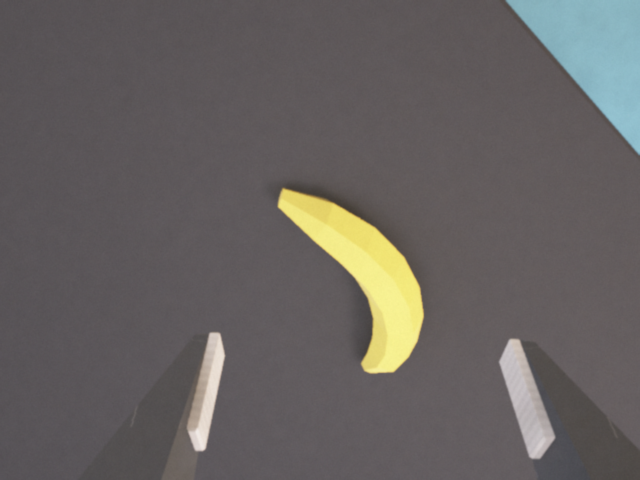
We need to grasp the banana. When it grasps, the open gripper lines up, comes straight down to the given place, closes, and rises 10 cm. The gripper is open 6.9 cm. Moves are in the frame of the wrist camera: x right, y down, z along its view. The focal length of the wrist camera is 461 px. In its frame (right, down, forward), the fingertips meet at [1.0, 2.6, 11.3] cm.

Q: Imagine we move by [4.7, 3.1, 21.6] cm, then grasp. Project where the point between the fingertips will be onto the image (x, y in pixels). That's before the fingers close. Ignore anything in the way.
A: [400, 320]

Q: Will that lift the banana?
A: Yes
